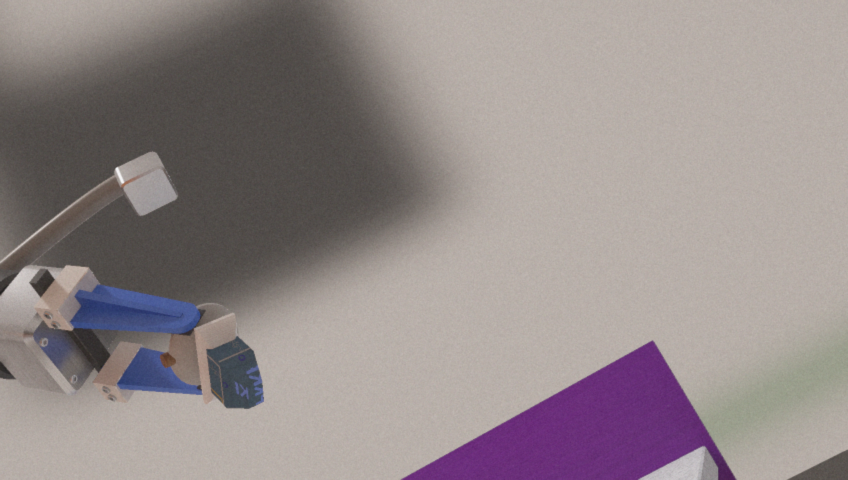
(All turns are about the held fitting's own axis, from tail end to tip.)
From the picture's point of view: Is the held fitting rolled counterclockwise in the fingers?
no
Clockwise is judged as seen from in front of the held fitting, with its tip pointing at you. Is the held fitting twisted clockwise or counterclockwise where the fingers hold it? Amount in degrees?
19° clockwise
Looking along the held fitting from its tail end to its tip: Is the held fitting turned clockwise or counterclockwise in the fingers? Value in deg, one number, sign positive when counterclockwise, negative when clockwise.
19
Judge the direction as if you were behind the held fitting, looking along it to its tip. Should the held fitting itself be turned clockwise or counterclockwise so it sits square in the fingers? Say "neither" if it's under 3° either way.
clockwise
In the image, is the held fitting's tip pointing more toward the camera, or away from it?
toward
